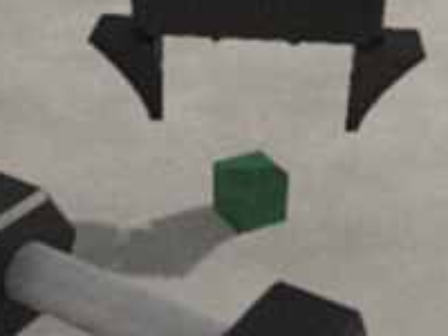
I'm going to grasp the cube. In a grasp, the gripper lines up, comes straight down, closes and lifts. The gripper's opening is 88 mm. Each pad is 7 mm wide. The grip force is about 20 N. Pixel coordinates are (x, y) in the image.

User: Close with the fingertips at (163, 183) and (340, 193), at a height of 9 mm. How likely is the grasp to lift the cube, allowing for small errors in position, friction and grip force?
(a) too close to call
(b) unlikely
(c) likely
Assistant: a
